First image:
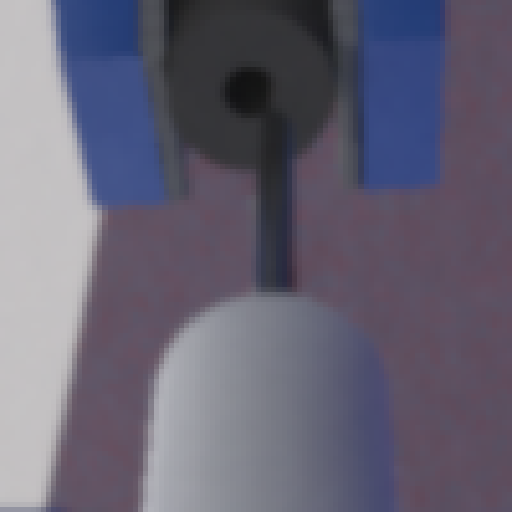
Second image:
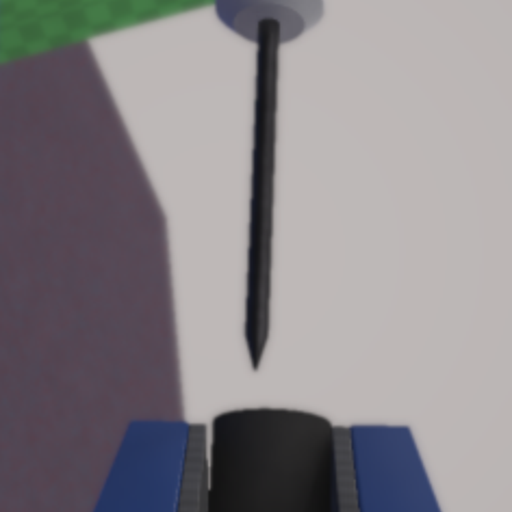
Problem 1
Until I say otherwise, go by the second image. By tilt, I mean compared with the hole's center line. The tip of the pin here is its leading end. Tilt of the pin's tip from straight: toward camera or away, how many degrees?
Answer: Toward, 3°
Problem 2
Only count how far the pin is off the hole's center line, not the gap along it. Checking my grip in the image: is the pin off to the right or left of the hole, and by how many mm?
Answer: Left, 1.6 mm
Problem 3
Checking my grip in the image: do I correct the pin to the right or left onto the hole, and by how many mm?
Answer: Right, 1.6 mm
